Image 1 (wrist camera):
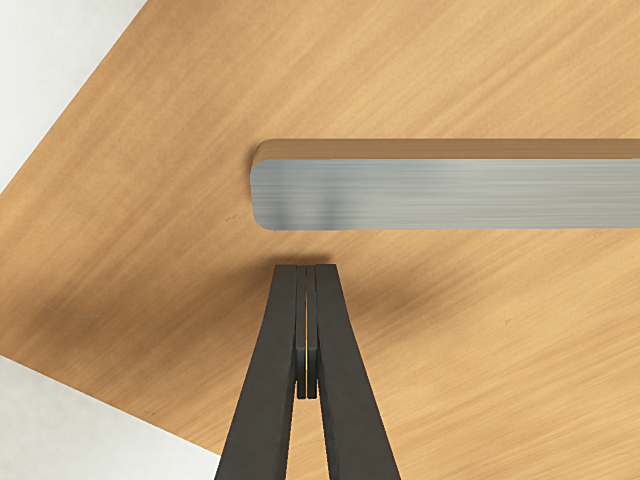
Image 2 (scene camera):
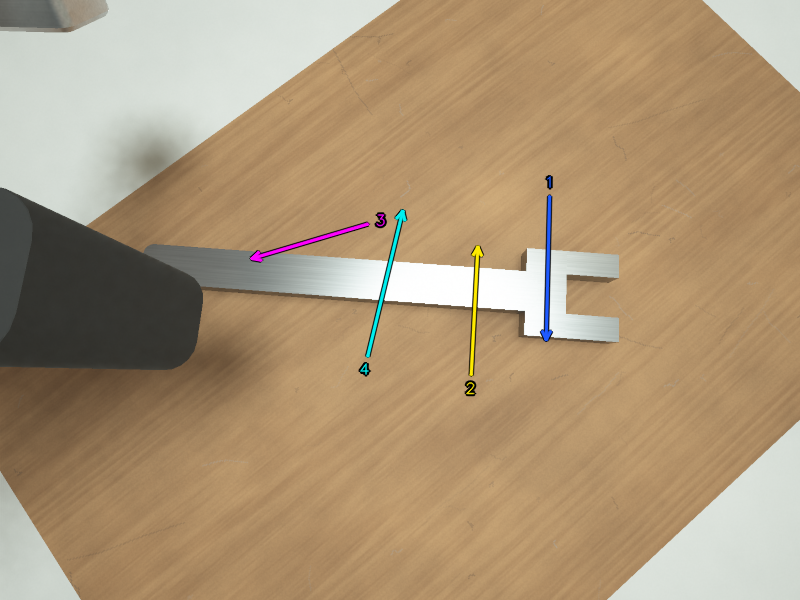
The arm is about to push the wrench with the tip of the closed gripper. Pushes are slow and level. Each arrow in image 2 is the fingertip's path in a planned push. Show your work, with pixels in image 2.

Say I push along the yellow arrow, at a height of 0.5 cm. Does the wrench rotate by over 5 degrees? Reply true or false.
Center of mass: [399, 283]
Path: [471, 374] to [477, 247]
Looking along the push, its line passes 3.7 cm right of the center of mass.
Pushing on the right turns it counterclockwise.
Answer: true
